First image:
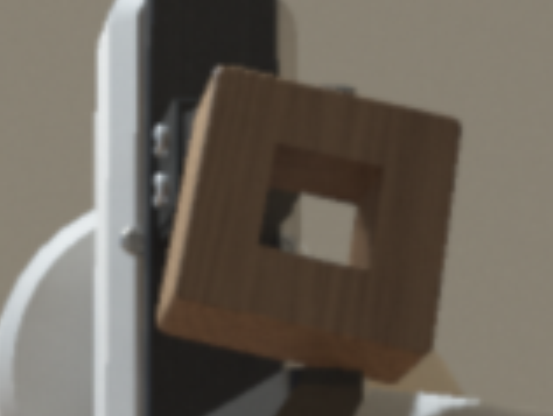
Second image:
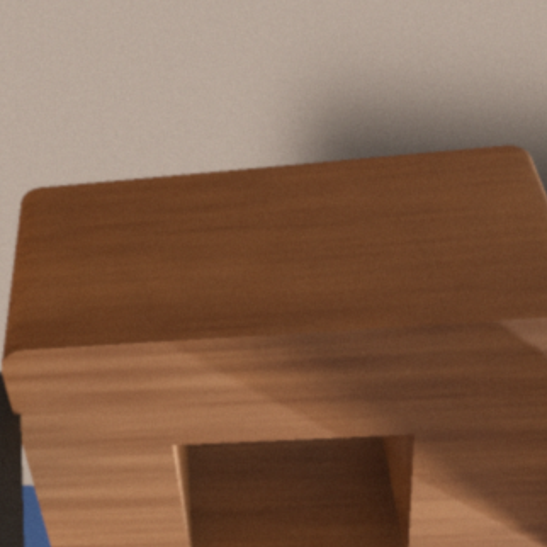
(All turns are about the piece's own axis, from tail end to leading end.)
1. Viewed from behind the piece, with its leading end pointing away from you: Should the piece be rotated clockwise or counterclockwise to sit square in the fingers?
Clockwise
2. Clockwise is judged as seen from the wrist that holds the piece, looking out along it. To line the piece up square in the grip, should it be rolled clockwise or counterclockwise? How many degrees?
11.1 degrees clockwise
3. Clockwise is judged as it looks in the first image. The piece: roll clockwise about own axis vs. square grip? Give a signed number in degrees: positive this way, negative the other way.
+11.1
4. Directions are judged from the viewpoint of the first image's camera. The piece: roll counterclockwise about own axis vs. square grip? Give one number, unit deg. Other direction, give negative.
-11.1
